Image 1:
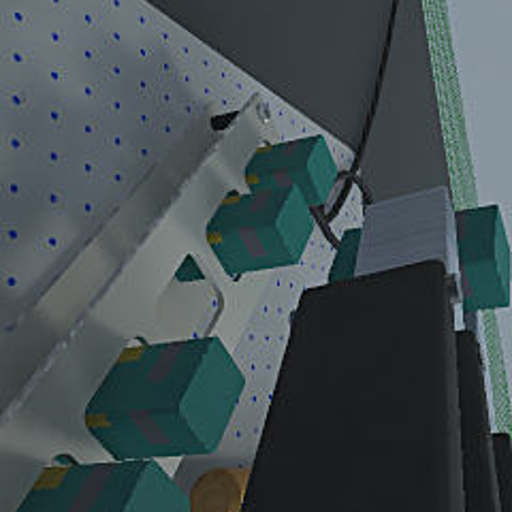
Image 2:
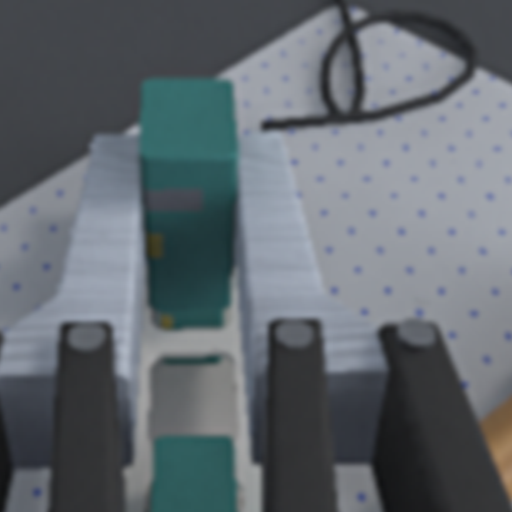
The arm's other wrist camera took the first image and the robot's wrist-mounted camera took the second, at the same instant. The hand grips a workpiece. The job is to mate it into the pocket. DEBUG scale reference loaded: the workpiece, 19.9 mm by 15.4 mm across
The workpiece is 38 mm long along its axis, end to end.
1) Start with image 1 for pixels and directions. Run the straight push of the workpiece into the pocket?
Yes. It's lined up and straight, so push it straight in.
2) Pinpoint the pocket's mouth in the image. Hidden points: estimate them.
(192, 305)
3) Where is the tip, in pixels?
(347, 277)
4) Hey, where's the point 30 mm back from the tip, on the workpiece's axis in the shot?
(470, 259)
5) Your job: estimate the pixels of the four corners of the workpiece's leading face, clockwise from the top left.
(345, 226), (366, 274), (349, 330), (325, 280)
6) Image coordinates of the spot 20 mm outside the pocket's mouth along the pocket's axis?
(262, 295)
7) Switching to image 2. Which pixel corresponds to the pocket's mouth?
(192, 397)
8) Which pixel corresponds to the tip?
(189, 268)
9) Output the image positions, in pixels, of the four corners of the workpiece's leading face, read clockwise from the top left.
(149, 229), (227, 228), (232, 310), (147, 311)
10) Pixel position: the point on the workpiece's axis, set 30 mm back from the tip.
(188, 150)
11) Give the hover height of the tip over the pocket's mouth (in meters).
0.0422 m
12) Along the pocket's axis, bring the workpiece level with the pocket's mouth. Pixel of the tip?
(191, 390)
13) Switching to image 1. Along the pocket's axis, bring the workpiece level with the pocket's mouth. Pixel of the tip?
(194, 300)
